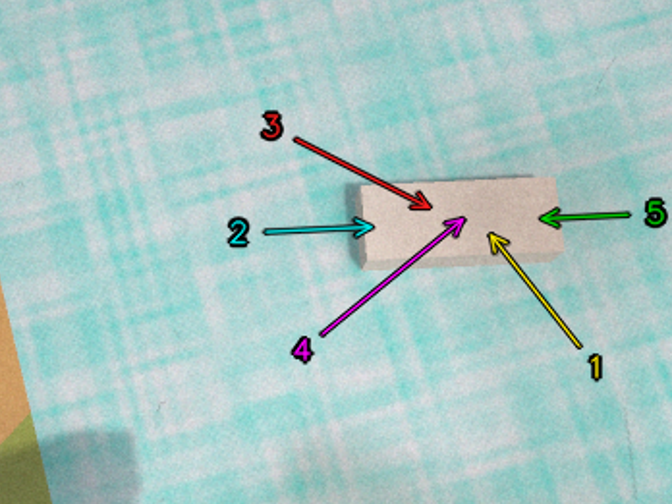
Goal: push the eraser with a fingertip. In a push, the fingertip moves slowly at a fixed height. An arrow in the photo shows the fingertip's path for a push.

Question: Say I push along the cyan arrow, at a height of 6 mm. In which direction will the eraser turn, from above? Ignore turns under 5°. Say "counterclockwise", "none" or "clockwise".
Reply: none
